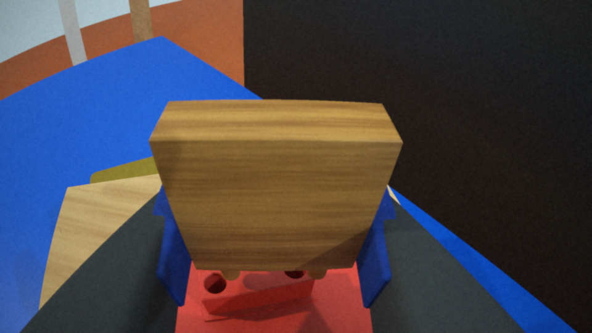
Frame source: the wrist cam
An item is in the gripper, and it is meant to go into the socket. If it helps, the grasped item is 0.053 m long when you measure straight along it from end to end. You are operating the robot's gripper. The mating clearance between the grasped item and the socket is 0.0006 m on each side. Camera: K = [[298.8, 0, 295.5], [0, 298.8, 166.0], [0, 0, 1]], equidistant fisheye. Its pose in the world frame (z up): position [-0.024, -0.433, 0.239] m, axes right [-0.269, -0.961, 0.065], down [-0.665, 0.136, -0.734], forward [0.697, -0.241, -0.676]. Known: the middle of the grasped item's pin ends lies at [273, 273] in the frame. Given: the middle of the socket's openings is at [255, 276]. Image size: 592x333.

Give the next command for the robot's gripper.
Twist the item 12.0° anticlockwise, as seen from its rear end. Move the item 5.4 mm to the left and 1.3 mm further from the camera. Then guide it straight in.
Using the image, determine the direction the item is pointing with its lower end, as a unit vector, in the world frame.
[0.00, 0.00, -1.00]
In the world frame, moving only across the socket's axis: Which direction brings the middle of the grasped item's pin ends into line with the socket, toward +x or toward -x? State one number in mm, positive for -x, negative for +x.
-2.3
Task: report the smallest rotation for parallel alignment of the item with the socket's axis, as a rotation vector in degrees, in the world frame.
[0, 0, 0]
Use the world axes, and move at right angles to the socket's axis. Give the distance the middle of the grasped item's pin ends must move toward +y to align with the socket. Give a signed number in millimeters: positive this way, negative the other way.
5.1
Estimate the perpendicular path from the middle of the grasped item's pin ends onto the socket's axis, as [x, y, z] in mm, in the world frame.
[2.3, 5.1, 0.0]
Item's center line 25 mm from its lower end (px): [274, 222]
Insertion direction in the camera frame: [-0.07, 0.73, 0.68]
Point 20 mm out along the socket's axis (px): [252, 241]
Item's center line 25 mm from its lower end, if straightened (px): [274, 222]
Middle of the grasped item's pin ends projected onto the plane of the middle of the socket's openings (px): [273, 279]
